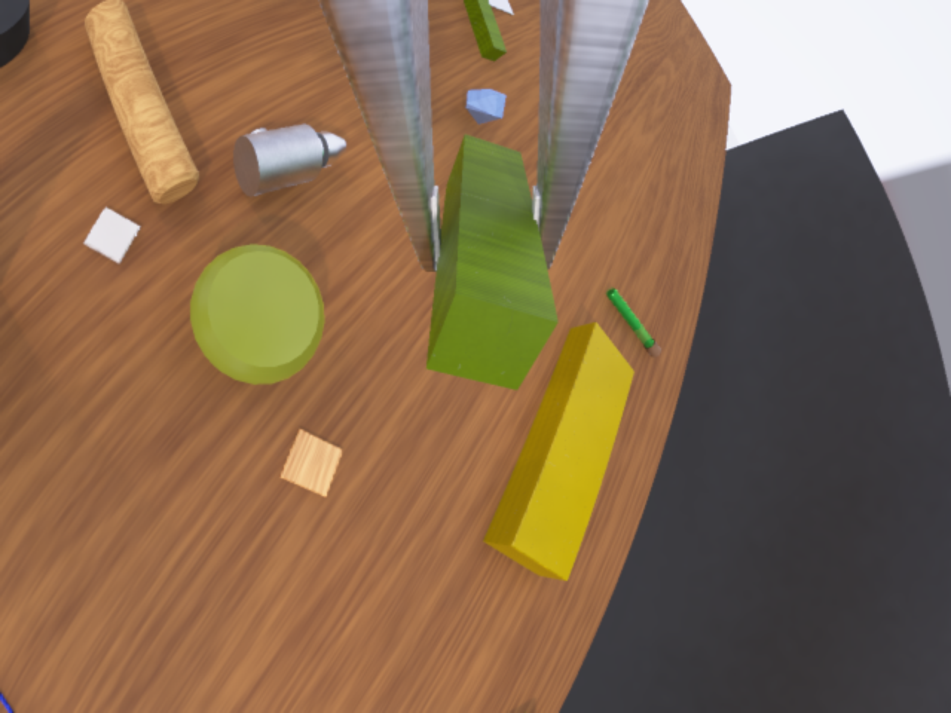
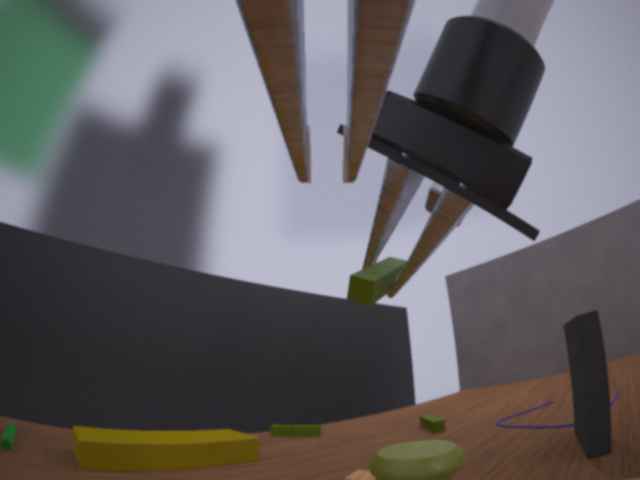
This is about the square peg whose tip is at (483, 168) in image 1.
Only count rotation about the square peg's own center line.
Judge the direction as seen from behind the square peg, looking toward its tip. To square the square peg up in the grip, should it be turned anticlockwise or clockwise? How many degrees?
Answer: 20 degrees anticlockwise
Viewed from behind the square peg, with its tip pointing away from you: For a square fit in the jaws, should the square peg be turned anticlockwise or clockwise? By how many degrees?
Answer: 20 degrees anticlockwise
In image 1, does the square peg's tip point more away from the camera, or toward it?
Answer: away
